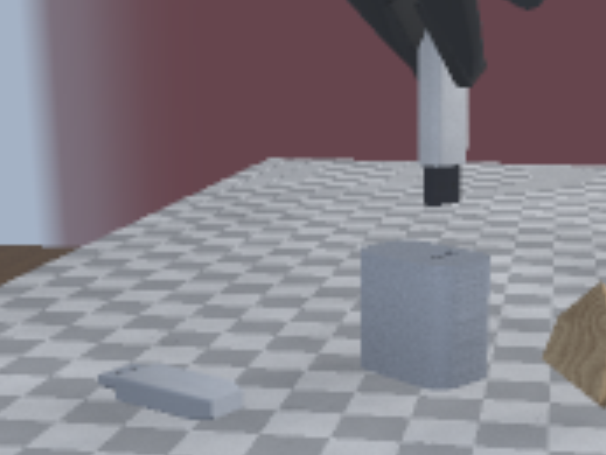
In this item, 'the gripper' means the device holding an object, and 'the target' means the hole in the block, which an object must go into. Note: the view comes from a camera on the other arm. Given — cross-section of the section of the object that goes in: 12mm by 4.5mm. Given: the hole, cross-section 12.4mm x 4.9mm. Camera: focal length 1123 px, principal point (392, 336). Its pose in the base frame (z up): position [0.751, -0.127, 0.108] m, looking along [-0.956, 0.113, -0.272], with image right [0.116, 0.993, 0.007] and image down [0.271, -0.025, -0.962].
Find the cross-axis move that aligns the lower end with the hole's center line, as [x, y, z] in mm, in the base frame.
[-0.1, 0.0, 0.0]
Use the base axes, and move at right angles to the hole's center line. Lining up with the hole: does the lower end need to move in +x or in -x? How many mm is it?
Unclear from this view: probably between 9 mm -x and 9 mm +x. I'd look again from closer, or from another side.
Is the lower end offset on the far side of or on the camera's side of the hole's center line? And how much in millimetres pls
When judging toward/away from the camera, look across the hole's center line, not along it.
Can't tell exactly from this view: probably between 17 mm to the camera's side and 5 mm to the far side. I'd look again from closer, or from another side.
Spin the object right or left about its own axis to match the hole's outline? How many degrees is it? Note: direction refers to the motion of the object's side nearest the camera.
Can't tell exactly from this view: somewhere between 7.0 degrees left and 34.0 degrees right. A closer look or another angle would help.
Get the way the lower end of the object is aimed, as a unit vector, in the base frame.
[0.00, 0.00, -1.00]
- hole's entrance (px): (440, 254)
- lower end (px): (441, 203)
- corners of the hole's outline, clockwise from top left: (420, 256), (448, 250), (460, 252), (432, 258)
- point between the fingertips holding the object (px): (453, 76)
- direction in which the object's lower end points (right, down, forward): [-0.01, 0.96, 0.27]
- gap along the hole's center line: 16 mm
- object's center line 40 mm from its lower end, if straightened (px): (444, 68)
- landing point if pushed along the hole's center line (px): (440, 254)
